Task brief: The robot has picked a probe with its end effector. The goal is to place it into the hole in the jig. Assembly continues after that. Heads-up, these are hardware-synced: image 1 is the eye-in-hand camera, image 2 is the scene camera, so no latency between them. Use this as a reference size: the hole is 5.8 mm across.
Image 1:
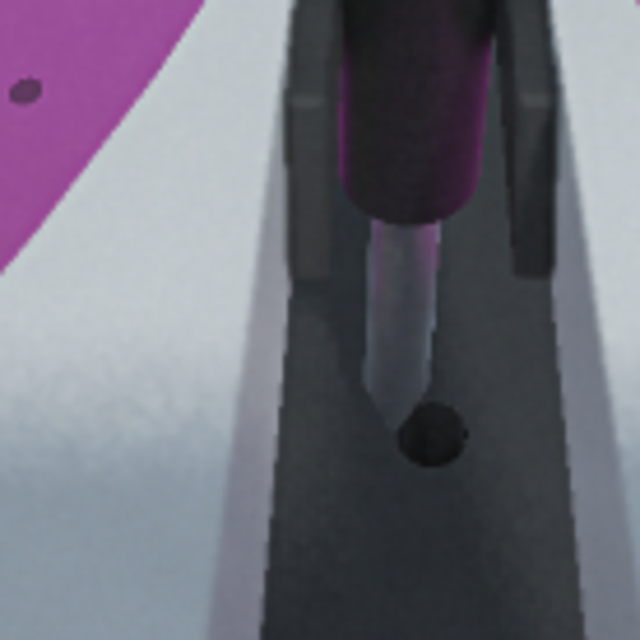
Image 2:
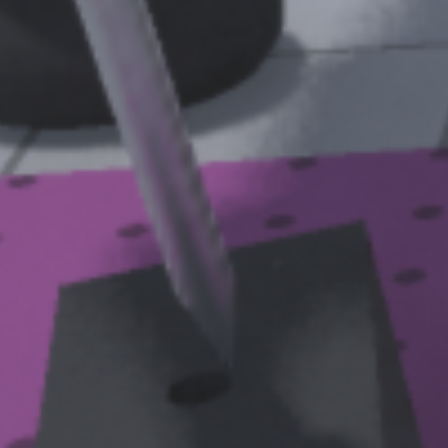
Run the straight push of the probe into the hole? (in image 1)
Not yet. Swing the probe's tail end 2.2 degrees left and 2.5 degrees away from the camera, pivoting on its tip. Move the probe 3.1 mm right. Then slide it straight in.
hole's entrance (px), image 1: (431,434)
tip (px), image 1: (393,428)
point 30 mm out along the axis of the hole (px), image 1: (433,203)
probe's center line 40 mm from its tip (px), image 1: (411,123)
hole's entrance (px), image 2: (199,388)
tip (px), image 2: (232,366)
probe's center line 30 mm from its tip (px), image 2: (117,22)
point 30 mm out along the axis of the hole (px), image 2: (95,48)
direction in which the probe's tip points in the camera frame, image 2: [0.21, 0.83, 0.51]
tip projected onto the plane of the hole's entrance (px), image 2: (235,379)
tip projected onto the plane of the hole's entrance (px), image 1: (393,437)
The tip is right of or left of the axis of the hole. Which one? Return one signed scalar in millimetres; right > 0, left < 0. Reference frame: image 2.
3.1
